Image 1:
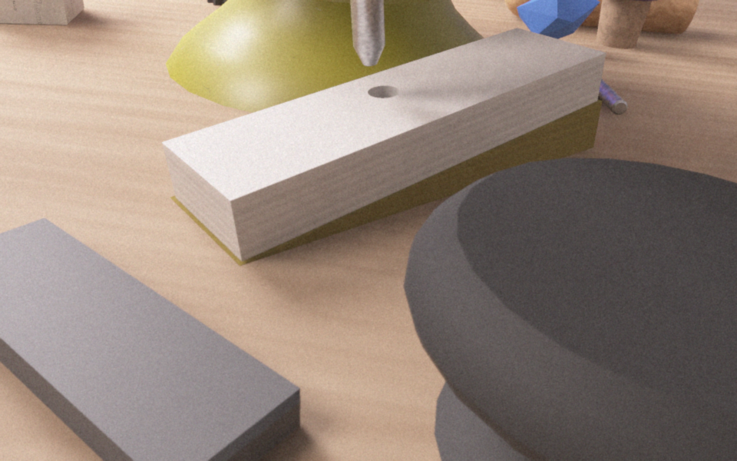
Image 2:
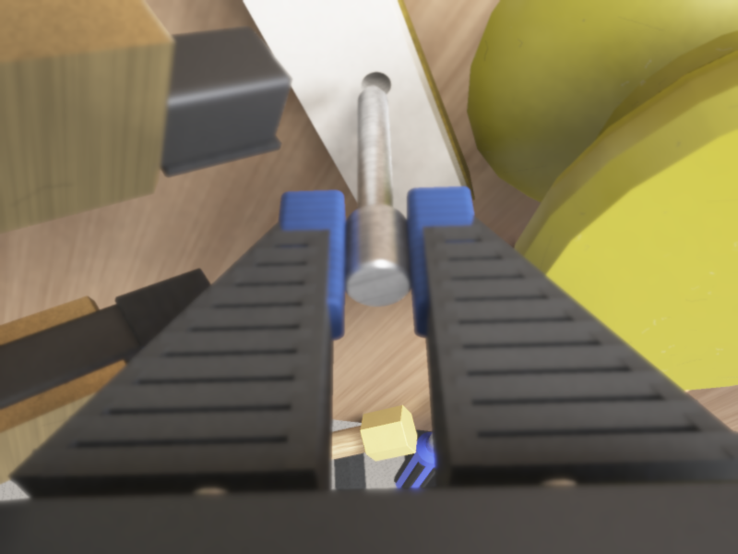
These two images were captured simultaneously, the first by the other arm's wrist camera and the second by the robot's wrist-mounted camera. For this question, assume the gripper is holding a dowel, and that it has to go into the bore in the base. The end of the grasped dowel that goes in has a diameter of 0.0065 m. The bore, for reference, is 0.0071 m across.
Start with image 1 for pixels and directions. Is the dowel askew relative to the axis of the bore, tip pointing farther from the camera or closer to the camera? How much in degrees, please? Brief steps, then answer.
Tip at (370,63)
10 mm back along its center line: (367,14)
If it were straight, that would be at (368,14)
The difference has a component of 0.3 px closer to the camera
At about 1.44 px/mm, that's 0.3 / 1.44 = 0.2 mm
Its rear end leans asin(0.2 / 10) = 1° that way, so its tip points farther from the camera
So: Farther, 1 degree
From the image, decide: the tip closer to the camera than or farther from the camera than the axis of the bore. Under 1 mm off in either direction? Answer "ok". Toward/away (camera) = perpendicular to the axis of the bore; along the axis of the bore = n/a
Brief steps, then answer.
Image 1: tip at (370,63), bore at (383,91)
Image 2: tip at (372,91), bore at (376,85)
Let g be the gap along the axis, d the offset away from image 1's camera, and s the offset to the right in image 1
s ≈ -2.7 mm
In image 1 it looks 5.9 mm out along the axis: 0.93 g + 0.38 d = 5.9
In image 2 it looks -0.9 mm across the axis (right is positive): 0.94 d - 0.34 s = -0.9
Solving: g = 7.1 mm, d = -1.9 mm
So: Closer
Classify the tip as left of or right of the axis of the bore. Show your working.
Tip at (370,63), bore at (383,91)
Gap along the axis ≈ 7.1 mm
Pushed straight in, it lands at (371,95)
Its miss has a component of 12.7 px left
Scale that way ≈ 4.62 px/mm
Offset = 12.7 / 4.62 = 2.7 mm
So: Left
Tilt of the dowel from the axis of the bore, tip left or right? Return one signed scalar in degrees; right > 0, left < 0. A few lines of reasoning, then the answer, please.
Tip at (370,63)
10 mm back along its center line: (367,14)
If it were straight, that would be at (368,14)
The difference has a component of 0.6 px left
At about 5.02 px/mm, that's 0.6 / 5.02 = 0.1 mm
Its rear end leans asin(0.1 / 10) = 1° that way, so its tip points right
So: 1
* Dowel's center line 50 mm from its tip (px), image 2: (377,256)
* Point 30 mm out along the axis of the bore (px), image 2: (381,169)
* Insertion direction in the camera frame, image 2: [-0.03, -0.76, 0.65]
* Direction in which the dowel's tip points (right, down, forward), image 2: [-0.01, -0.75, 0.66]
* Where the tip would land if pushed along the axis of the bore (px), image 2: (371,73)
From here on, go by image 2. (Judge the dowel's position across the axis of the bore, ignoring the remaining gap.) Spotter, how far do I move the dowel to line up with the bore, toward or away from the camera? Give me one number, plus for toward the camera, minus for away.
-3.2 mm
